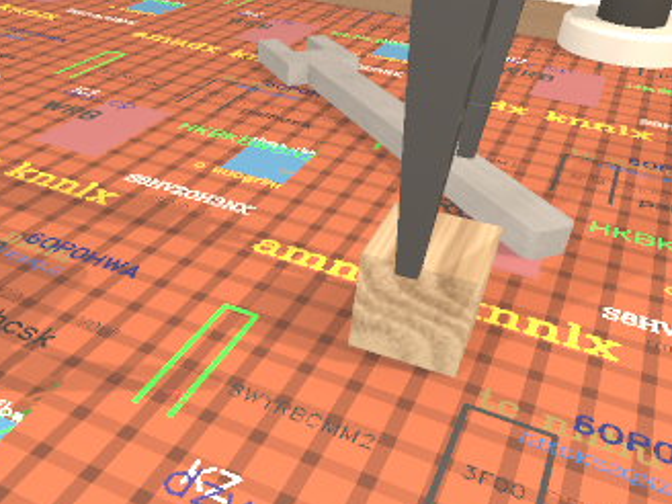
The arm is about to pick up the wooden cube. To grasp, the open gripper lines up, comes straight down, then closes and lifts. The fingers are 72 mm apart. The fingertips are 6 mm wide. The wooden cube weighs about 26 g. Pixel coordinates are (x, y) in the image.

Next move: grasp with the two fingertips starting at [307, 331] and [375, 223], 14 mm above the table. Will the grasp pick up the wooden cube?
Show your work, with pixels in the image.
Way in: clear.
Between the pads: nothing. They close 6 mm to the side of it.
Answer: No
